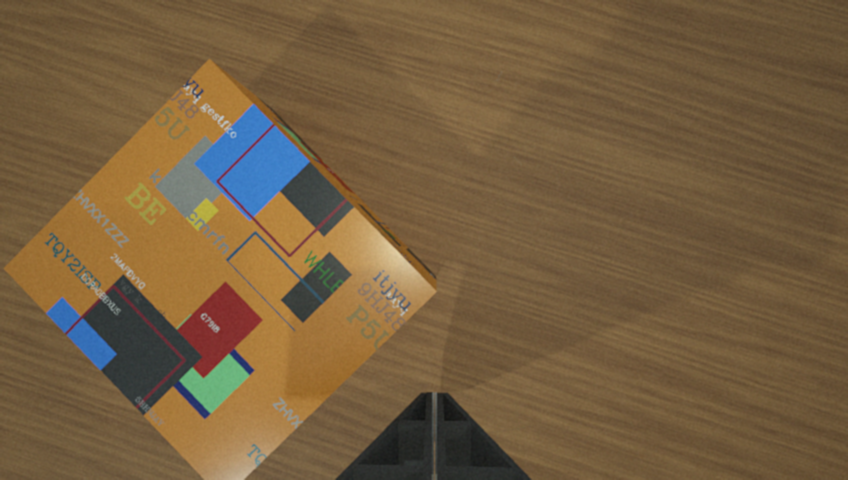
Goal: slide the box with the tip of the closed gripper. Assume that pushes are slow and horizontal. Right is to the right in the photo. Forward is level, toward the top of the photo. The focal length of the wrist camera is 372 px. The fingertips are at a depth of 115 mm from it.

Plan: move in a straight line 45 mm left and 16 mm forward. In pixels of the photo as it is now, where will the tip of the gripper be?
(289, 356)

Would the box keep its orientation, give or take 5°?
No
